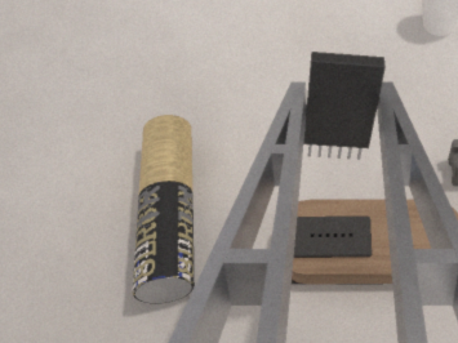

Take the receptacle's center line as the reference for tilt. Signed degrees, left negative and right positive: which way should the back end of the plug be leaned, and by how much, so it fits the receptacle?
-6°

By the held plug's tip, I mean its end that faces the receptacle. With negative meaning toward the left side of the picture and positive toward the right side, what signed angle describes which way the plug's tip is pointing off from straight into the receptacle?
-6°

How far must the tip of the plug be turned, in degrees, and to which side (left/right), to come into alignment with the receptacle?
6 degrees, right

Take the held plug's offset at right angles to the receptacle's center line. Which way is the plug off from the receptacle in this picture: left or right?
right

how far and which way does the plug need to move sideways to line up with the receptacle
1.4 mm left

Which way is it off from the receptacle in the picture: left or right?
Right

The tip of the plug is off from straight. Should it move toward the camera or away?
away
